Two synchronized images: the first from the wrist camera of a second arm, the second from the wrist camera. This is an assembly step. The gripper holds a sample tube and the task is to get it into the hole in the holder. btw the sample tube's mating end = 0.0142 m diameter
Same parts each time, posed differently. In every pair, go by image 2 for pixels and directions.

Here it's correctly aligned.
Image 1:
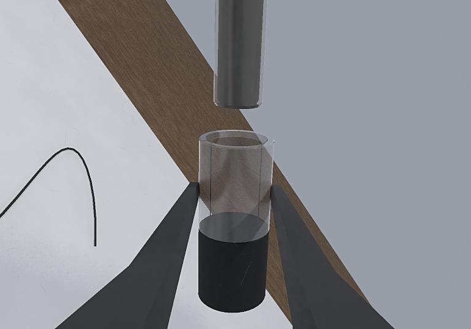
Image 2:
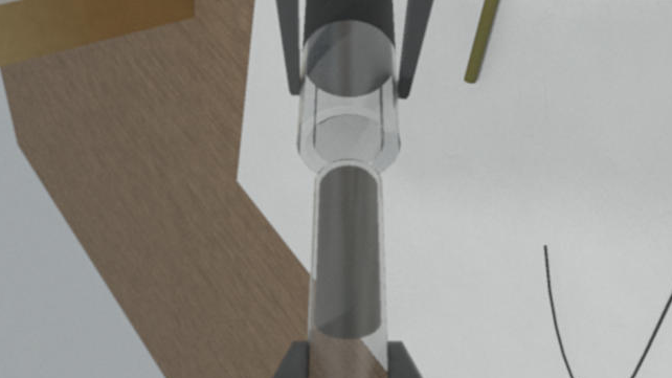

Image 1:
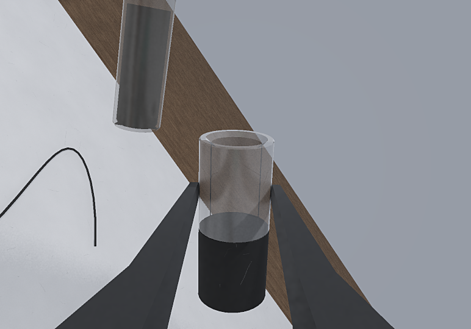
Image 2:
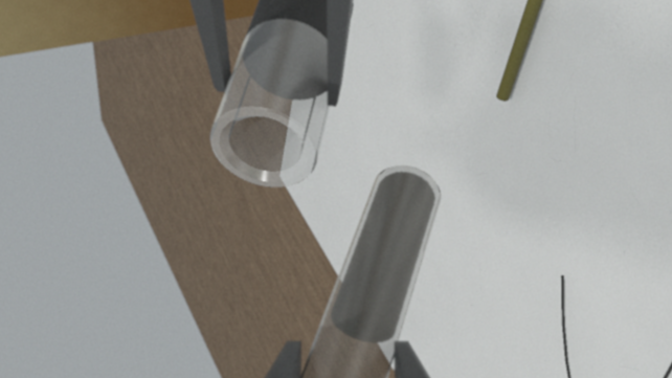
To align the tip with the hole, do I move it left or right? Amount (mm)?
left, 30.8 mm
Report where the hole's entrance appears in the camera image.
(263, 150)
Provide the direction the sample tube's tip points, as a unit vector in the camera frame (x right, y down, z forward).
[0.28, -0.77, 0.57]
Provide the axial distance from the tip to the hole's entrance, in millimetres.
1.6 mm

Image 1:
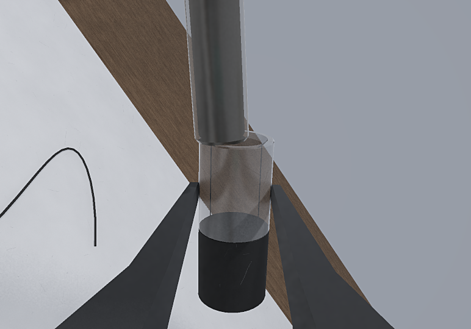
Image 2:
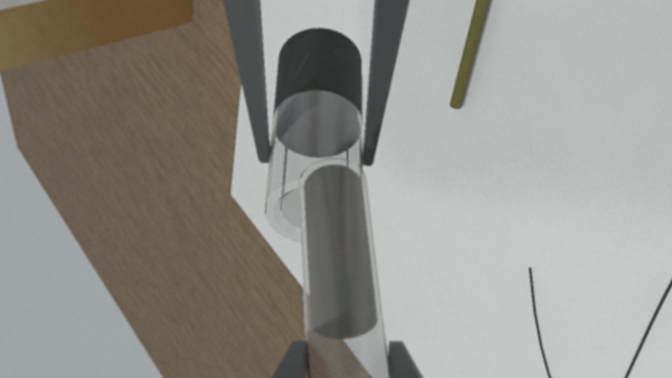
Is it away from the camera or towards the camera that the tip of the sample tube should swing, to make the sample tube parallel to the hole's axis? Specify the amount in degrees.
0 degrees
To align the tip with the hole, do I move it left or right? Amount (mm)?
left, 3.7 mm
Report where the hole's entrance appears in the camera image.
(314, 214)
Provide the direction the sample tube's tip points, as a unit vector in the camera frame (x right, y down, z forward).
[-0.07, -0.82, 0.57]
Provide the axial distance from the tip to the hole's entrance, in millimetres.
3.2 mm
